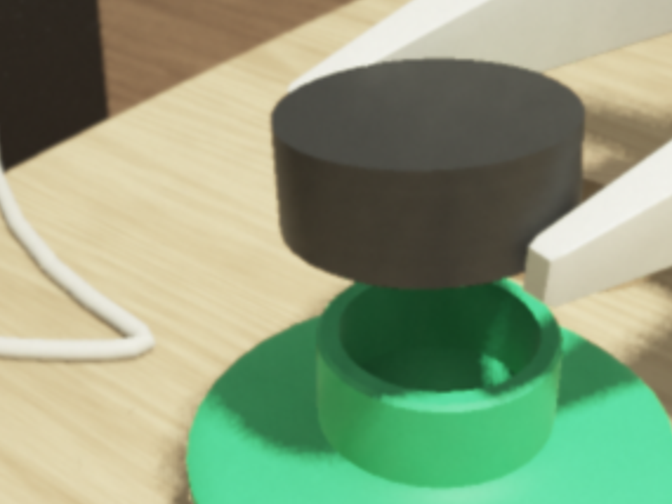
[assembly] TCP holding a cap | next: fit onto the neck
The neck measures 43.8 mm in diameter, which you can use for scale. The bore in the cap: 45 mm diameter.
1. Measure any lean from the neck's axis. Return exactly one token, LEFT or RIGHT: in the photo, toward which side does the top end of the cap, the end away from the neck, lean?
LEFT
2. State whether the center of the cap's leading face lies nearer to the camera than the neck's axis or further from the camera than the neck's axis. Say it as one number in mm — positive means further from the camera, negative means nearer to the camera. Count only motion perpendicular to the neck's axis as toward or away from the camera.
-4.7
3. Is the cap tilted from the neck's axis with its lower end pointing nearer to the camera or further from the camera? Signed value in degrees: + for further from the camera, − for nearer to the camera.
-6
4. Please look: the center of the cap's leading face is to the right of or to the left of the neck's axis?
Left
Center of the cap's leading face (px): (430, 217)
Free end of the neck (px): (439, 329)
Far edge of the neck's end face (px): (442, 264)
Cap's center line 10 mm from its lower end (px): (428, 161)
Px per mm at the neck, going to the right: 5.7
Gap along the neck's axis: 25.7 mm
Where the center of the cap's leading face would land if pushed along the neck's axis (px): (425, 344)
